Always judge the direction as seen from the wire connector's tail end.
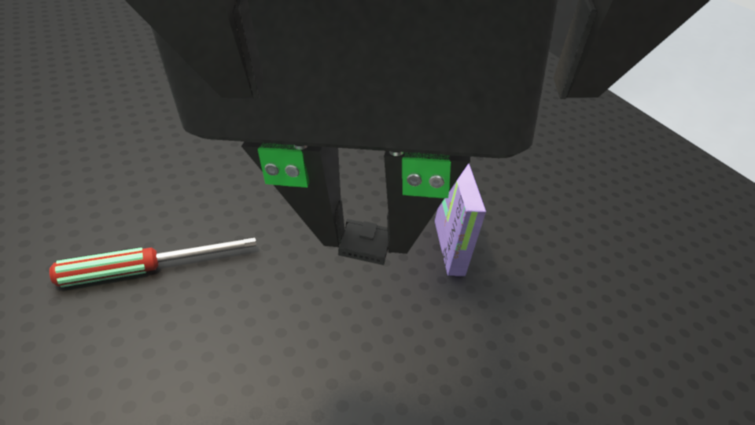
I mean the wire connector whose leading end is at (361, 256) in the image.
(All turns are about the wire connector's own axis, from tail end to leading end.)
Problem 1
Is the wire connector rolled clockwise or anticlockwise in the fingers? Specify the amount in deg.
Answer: 9° anticlockwise

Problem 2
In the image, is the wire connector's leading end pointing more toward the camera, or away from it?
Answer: Toward

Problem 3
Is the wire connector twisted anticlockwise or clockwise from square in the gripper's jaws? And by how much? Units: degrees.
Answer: 9° anticlockwise
